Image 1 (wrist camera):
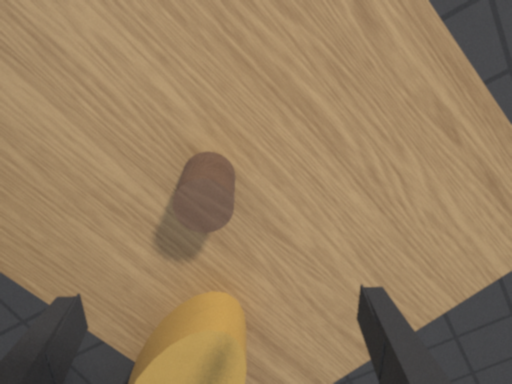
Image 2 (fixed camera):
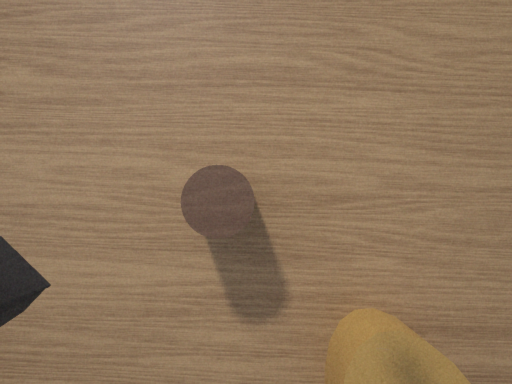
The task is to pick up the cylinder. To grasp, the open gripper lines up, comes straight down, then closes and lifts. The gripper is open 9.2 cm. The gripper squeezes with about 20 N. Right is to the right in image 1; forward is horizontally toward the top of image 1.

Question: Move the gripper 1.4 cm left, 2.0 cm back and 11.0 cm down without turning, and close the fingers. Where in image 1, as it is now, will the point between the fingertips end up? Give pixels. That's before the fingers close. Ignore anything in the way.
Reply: [208, 208]

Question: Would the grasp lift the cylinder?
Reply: Yes.

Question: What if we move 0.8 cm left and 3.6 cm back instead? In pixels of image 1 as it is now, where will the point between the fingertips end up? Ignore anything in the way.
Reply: [204, 382]

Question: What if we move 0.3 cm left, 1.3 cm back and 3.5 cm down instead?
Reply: [218, 274]

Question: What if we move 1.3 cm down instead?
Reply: [223, 282]

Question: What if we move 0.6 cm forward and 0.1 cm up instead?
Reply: [221, 294]

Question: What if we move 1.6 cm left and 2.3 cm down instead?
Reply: [183, 267]

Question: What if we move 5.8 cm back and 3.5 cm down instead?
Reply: [229, 353]

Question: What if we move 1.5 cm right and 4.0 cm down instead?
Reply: [262, 240]

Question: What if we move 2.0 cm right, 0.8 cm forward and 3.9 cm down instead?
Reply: [273, 226]
